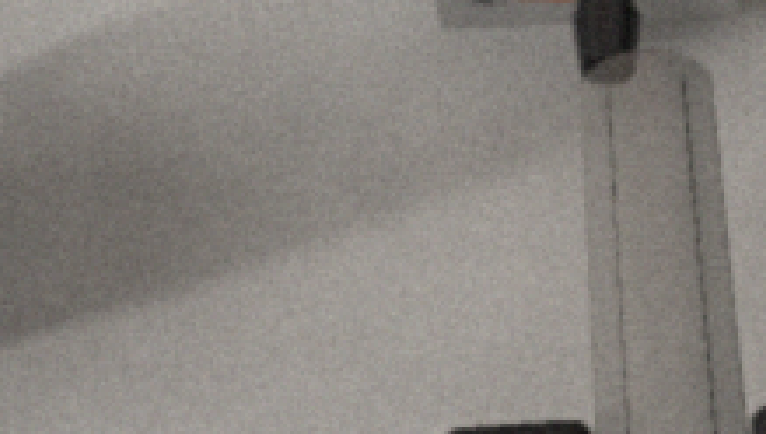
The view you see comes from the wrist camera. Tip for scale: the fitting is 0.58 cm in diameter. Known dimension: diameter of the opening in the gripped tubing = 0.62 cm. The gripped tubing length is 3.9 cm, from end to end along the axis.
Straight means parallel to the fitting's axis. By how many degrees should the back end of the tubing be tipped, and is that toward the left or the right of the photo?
1.5°, toward the left.
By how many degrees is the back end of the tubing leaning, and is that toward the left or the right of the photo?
1.5°, toward the right.
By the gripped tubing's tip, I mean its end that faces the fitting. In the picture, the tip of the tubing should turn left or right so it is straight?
right
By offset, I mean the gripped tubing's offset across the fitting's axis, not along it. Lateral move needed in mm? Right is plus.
-2.9 mm
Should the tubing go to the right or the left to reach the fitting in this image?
The left
